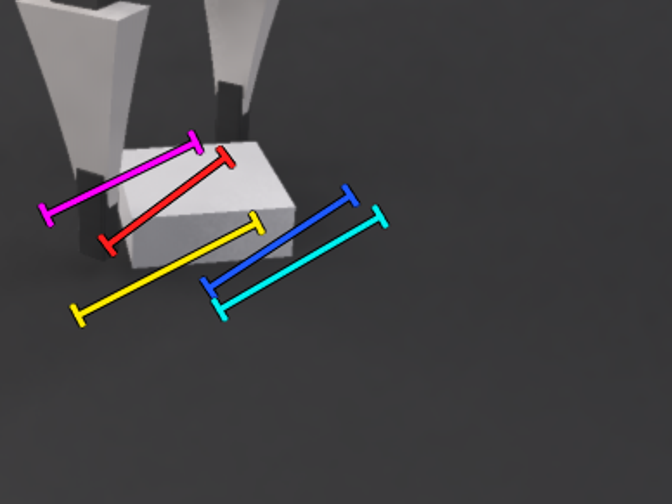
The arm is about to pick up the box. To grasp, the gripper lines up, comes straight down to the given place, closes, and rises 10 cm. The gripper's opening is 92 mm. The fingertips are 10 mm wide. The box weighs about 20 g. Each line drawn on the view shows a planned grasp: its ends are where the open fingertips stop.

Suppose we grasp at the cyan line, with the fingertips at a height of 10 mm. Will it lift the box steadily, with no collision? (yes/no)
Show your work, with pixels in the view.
Open fingertips: (219, 309) and (380, 216)
Way in: clear.
Between the pads: nothing. They close 10 mm to the side of it.
Answer: no
